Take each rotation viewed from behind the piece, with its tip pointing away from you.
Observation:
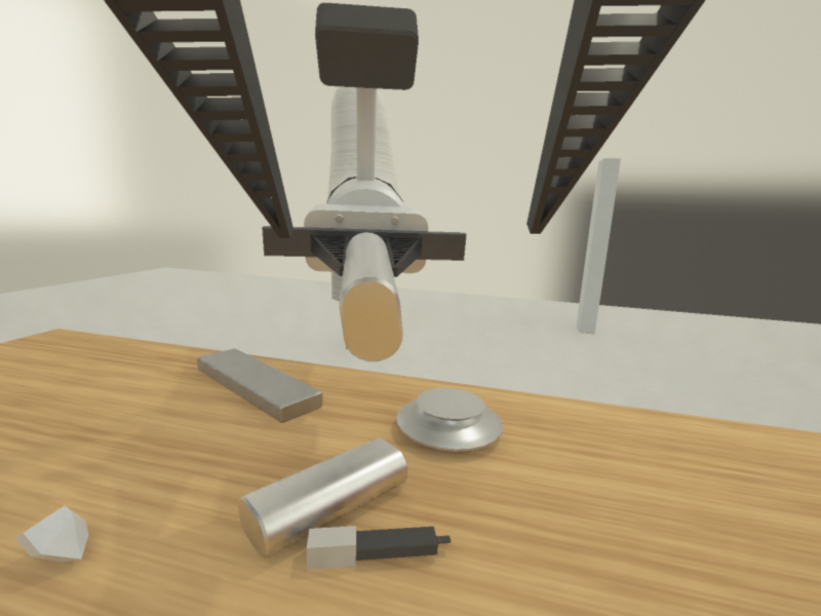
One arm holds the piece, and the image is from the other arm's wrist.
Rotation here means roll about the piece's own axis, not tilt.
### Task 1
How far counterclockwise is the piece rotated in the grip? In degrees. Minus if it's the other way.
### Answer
-8

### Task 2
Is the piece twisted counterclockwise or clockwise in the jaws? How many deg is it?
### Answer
clockwise, 8°
